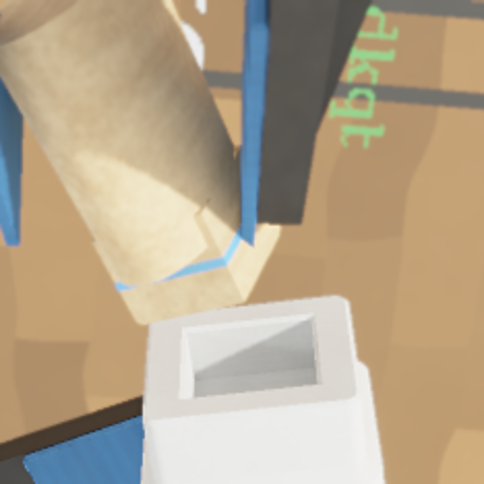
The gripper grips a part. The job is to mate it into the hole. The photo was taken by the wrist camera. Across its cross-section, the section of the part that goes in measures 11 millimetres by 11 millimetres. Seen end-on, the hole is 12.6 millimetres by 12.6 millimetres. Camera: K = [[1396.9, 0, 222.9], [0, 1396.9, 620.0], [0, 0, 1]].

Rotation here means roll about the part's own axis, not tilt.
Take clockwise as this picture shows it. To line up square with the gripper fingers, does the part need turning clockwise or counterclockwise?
counterclockwise
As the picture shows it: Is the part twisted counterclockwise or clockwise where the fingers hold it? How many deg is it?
clockwise, 20°
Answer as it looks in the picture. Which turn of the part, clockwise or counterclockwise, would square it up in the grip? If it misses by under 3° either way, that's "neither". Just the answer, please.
counterclockwise
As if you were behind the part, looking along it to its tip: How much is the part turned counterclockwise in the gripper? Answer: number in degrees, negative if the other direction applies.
-20
